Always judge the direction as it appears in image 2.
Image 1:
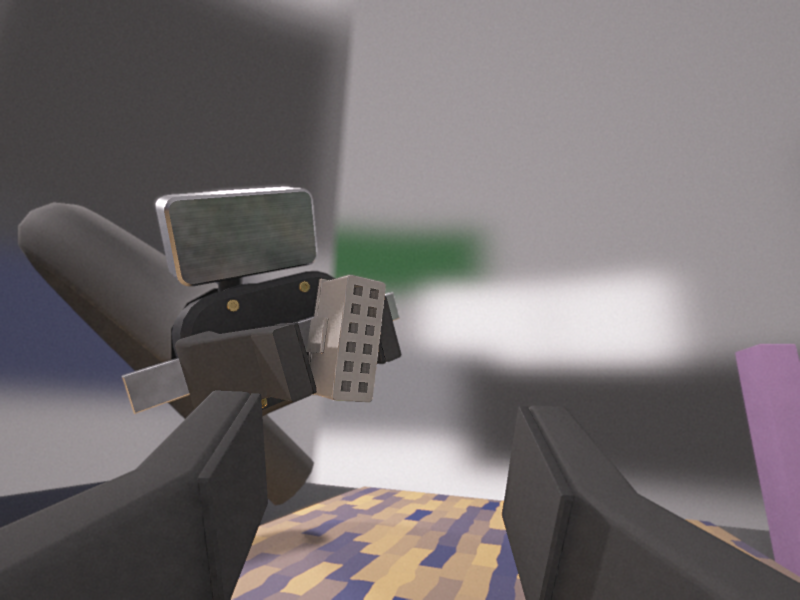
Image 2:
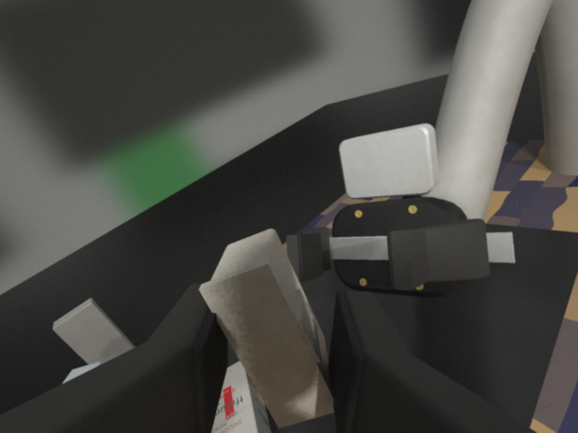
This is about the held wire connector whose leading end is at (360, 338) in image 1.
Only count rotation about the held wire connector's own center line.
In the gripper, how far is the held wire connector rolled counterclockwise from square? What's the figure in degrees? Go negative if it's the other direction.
+25.2
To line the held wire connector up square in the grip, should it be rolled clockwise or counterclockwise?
clockwise
